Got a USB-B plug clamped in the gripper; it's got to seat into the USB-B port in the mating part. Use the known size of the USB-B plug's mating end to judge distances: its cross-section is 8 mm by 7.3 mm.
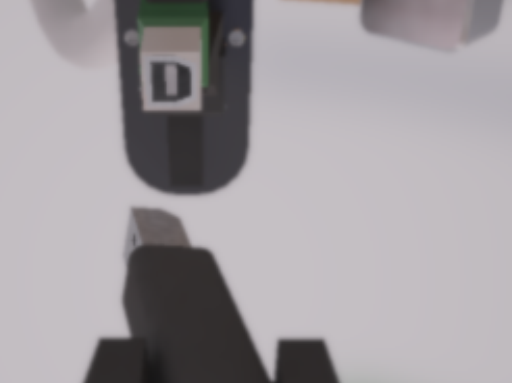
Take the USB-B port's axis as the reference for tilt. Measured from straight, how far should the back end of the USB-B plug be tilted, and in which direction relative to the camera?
7°, away from the camera

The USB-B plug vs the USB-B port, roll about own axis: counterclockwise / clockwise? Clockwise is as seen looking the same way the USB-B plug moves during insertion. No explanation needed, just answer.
clockwise

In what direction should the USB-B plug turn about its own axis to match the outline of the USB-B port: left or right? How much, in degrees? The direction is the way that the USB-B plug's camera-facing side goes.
left, 12°

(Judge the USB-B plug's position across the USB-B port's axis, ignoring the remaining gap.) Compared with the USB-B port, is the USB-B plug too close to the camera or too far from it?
Too close

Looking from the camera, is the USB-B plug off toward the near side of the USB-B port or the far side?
Near side

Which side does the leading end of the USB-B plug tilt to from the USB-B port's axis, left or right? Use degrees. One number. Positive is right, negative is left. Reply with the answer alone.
-13

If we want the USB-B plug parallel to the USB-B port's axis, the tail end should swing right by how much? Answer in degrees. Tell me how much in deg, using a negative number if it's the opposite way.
-13
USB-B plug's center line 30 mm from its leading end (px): (198, 366)
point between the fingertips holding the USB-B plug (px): (211, 372)
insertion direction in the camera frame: [0.00, -0.64, 0.77]
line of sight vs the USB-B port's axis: 25°
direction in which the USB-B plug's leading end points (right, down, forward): [-0.23, -0.54, 0.81]
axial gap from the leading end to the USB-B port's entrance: 56 mm
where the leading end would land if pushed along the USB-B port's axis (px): (167, 67)
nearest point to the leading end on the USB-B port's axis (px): (157, 249)
